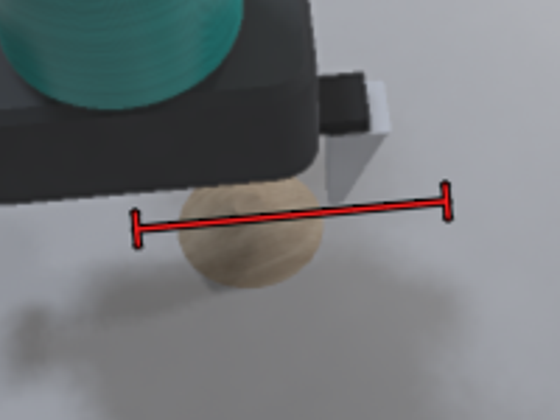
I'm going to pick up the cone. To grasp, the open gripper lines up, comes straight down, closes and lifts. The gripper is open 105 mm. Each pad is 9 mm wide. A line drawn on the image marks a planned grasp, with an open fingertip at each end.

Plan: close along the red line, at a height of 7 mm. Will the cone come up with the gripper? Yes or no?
No
